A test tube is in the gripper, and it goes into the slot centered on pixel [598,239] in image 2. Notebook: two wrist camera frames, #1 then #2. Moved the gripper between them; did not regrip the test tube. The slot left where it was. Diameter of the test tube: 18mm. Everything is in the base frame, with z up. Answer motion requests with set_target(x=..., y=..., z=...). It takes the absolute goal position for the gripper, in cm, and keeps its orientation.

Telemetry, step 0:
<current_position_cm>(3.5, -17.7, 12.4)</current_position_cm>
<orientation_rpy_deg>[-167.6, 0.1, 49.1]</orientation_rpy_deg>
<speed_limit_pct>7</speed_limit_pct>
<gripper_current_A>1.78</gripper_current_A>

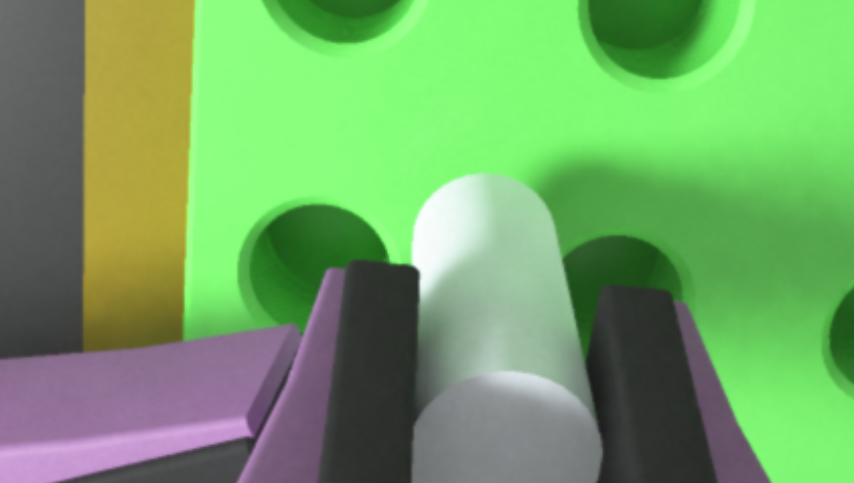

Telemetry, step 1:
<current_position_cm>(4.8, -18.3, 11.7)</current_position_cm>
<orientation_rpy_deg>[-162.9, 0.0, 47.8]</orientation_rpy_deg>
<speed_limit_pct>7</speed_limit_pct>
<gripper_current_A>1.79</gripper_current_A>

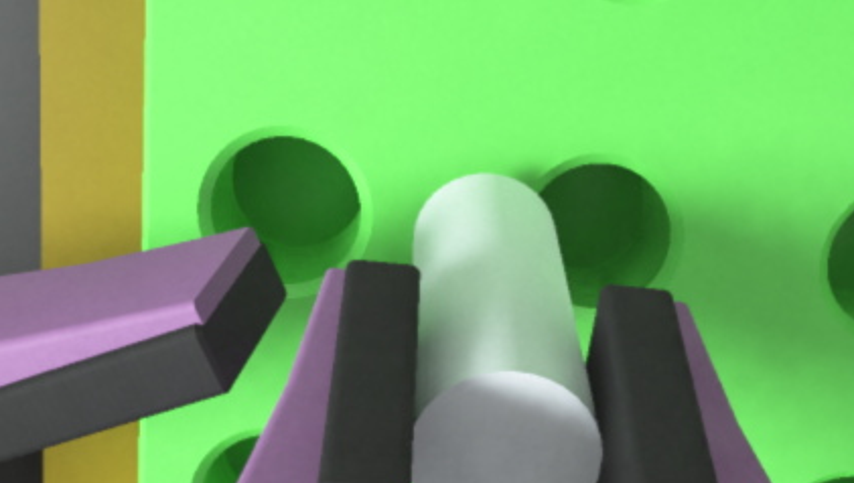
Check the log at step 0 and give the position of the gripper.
(3.5, -17.7, 12.4)
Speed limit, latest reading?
7%
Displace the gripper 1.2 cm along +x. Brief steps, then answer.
Now at (4.8, -18.3, 11.7)
Move by (1.2, 0.0, 0.0)
x: 4.8 + 1.2 = 6.0
y: -18.3 + 0.0 = -18.3
z: 11.7 + 0.0 = 11.7
So: set_target(x=6.0, y=-18.3, z=11.7)
